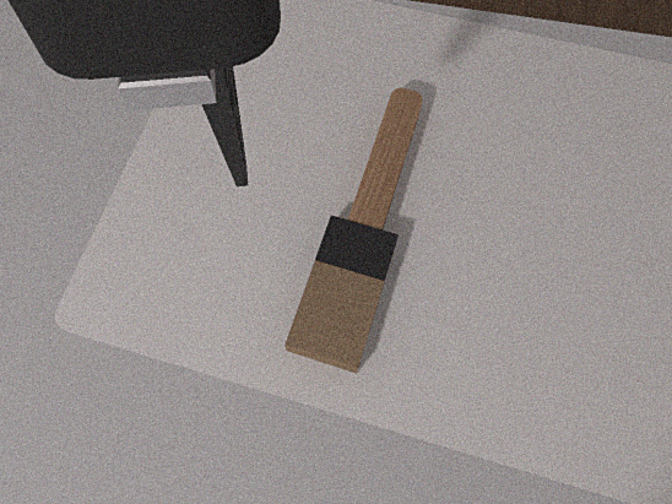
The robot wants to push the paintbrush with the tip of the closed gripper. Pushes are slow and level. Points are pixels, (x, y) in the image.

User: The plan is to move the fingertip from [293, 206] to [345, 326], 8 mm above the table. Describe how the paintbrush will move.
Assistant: It slides, and turns counterclockwise by about 15° (seen from above).
